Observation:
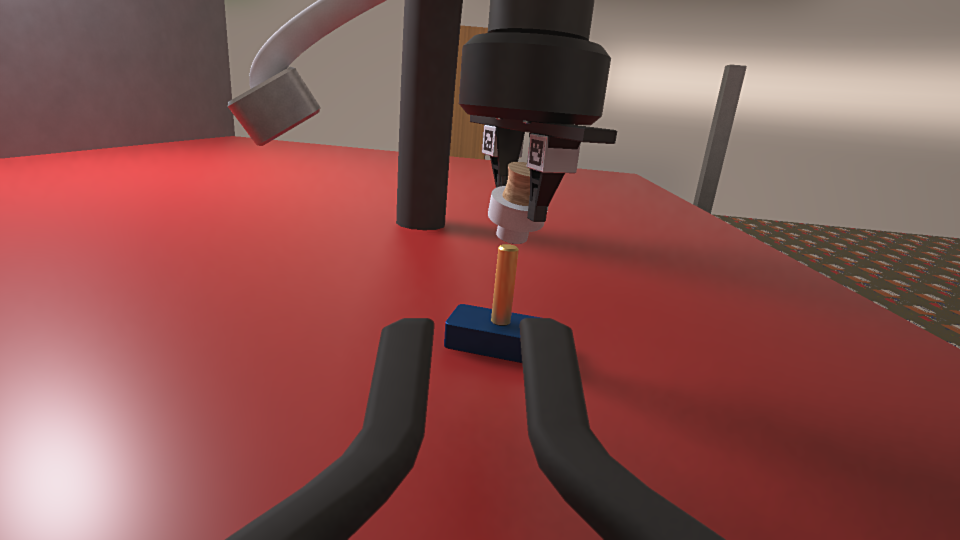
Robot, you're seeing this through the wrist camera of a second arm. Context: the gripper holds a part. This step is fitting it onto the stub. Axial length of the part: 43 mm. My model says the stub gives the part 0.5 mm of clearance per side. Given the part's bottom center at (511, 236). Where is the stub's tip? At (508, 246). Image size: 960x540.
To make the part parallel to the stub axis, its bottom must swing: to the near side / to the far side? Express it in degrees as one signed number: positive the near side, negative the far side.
+13.0
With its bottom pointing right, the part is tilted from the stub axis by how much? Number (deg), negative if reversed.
-5.6
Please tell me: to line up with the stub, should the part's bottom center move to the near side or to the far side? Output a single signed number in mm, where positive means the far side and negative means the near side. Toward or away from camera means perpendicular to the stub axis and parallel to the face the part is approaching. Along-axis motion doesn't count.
-3.4
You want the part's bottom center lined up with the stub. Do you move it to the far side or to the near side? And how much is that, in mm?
3.4 mm to the near side
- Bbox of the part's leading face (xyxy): [496, 228, 527, 244]
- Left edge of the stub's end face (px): (500, 245)
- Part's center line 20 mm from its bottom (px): (518, 206)
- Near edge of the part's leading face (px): (510, 243)
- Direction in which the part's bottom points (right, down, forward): [-0.16, 0.83, 0.53]
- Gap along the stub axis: 5.7 mm
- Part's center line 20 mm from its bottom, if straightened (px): (515, 203)
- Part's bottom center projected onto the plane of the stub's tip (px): (510, 245)
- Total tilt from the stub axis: 14.1°
